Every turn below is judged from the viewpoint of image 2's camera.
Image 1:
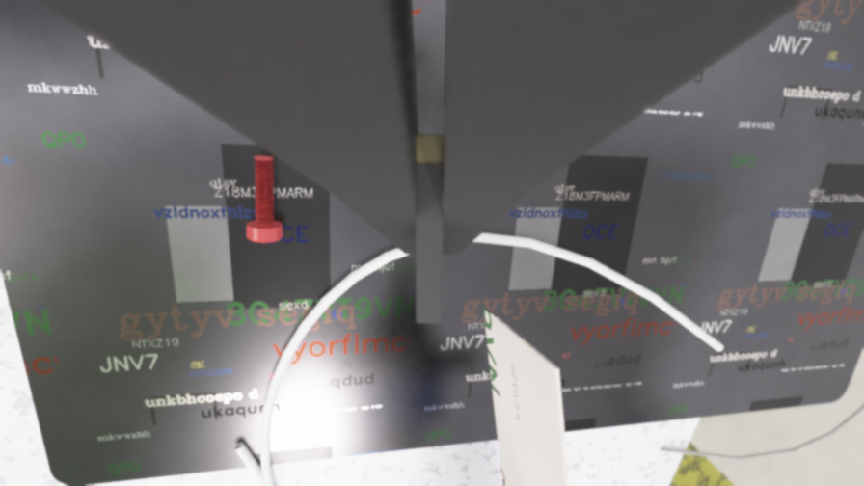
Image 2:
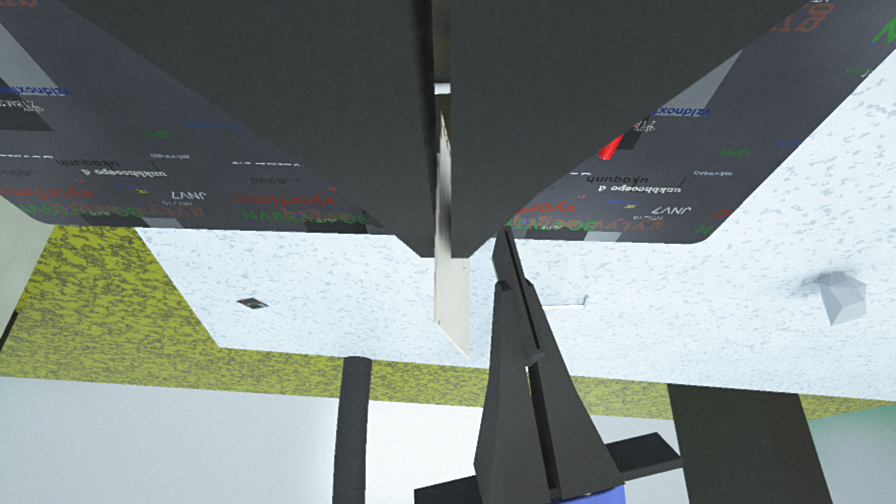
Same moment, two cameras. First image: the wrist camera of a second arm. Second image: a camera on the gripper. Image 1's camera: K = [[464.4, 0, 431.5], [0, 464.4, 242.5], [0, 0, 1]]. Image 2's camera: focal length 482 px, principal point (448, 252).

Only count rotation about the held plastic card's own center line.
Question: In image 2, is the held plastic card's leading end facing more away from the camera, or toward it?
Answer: Away
